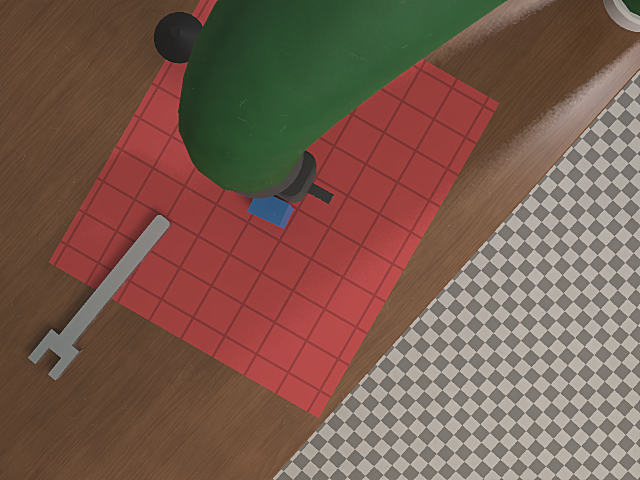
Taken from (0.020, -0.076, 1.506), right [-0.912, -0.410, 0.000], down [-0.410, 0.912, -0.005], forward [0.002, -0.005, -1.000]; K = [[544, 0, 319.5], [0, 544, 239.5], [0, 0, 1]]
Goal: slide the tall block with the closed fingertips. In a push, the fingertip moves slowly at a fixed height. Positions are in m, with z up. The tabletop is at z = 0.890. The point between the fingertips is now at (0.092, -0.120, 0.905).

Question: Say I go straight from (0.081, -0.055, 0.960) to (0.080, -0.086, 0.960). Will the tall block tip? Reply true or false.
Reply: true

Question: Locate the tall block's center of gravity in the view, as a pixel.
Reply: (272, 210)
